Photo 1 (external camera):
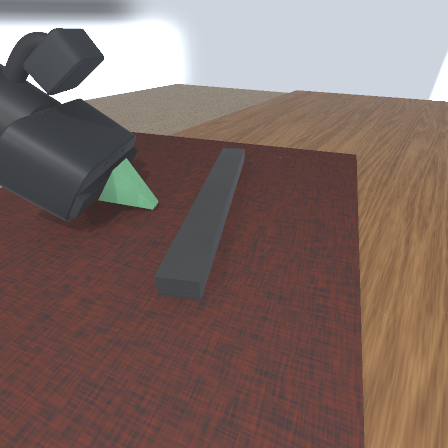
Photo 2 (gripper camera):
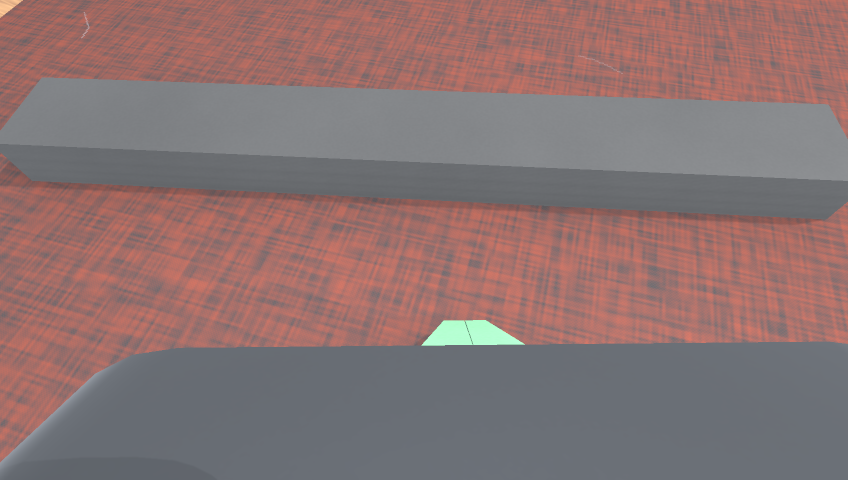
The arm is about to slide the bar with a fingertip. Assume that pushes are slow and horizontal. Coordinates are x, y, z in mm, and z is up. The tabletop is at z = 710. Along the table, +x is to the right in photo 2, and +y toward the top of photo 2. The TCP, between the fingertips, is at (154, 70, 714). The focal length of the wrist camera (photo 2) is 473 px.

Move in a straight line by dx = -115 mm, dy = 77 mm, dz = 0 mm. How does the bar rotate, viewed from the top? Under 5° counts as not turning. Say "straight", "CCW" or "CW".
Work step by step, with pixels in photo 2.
The push goes from (464, 328) to (103, 110).
In photo 2, it goes mostly left.
The center of mass is at (411, 144). Projected to the push's height, it's at (412, 152).
The push's line passes below the center of mass.
Pushing left, below the center of mass, turns it clockwise.
Answer: CW
